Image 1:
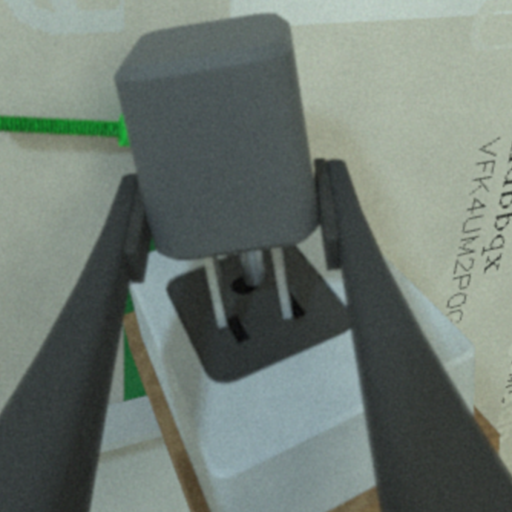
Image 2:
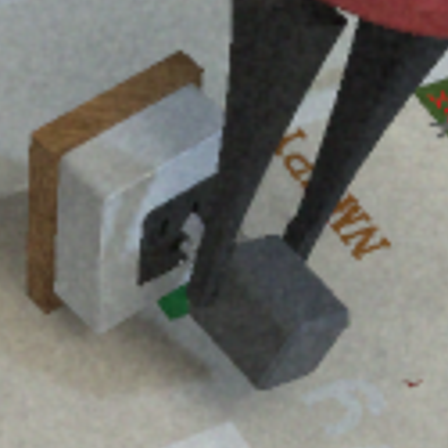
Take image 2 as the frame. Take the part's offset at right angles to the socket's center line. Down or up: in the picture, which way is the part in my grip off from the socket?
up
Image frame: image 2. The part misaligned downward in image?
No
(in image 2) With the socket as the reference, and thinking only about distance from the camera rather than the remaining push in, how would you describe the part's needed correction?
Further from the camera
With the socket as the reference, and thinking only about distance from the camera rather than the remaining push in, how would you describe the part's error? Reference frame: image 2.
Closer to the camera than the target
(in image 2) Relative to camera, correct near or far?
Far
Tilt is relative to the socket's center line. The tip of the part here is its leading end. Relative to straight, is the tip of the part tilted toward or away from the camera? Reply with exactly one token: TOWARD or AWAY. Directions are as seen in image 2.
TOWARD
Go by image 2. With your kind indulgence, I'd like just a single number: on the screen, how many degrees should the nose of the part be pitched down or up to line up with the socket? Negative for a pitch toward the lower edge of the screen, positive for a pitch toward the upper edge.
-4.1°
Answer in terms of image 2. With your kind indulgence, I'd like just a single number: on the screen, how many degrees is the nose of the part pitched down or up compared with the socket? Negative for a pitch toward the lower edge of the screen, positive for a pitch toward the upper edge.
+4.1°
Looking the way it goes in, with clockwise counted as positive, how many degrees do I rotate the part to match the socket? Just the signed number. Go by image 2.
-23.6
